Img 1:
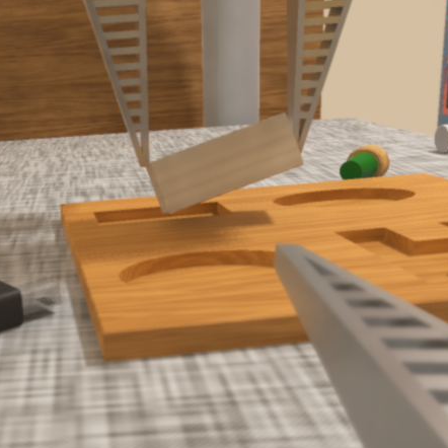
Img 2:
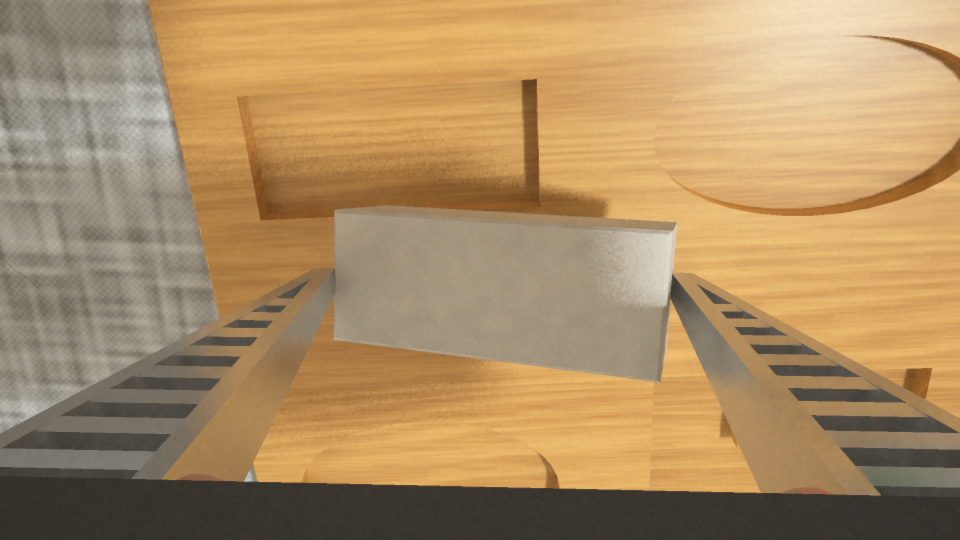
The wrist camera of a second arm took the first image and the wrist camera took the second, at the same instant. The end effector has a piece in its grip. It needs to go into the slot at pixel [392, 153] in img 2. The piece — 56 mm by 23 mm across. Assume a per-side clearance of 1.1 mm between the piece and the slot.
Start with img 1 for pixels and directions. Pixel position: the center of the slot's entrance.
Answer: [161, 212]
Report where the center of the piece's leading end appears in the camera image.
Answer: [230, 190]
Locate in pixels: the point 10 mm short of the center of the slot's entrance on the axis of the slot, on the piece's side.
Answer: [160, 190]
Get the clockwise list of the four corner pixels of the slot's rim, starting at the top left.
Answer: [92, 212], [217, 201], [234, 213], [99, 225]
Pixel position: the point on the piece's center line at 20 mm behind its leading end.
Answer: [213, 144]
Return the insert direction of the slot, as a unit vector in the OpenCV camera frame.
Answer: [0.07, 0.96, 0.26]
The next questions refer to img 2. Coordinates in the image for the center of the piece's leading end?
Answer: [520, 273]
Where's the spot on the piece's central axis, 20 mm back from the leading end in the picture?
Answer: [489, 289]
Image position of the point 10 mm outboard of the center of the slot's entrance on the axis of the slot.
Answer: [383, 164]
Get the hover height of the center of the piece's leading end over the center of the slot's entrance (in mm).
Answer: 12.2 mm
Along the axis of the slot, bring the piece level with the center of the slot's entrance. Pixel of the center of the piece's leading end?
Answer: [519, 251]
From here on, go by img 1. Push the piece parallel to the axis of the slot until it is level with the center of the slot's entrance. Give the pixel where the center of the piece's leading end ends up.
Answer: [230, 219]
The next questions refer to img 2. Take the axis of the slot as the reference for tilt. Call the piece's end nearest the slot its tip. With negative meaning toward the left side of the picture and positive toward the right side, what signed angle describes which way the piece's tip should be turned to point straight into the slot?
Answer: -19°
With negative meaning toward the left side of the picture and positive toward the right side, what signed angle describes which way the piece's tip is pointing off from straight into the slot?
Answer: +19°
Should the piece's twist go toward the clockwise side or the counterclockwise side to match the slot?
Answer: counterclockwise
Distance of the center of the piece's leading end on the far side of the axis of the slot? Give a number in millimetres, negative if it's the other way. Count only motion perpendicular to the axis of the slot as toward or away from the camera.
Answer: 13.7
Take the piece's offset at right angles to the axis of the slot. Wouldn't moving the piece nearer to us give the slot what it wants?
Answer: Yes
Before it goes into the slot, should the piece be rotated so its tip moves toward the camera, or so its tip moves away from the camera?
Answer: It should be rotated so its tip moves toward the camera.
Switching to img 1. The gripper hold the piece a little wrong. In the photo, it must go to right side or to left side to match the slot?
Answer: Left side
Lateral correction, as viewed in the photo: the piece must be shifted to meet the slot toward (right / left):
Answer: Left
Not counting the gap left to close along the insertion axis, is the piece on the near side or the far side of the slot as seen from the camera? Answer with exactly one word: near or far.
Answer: near
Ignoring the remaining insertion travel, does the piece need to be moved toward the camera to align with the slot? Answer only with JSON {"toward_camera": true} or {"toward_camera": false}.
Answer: {"toward_camera": false}
